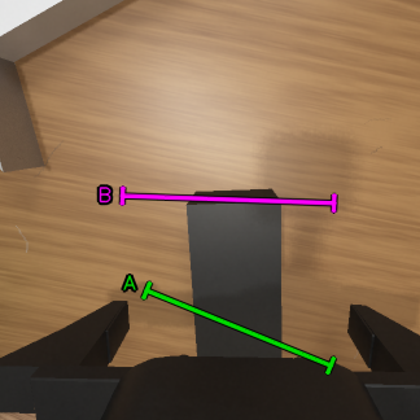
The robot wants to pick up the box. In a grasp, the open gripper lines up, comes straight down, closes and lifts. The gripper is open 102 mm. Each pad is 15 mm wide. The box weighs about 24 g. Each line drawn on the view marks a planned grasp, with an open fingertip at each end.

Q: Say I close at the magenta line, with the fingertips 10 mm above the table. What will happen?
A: It's held firmly, and lifts cleanly.
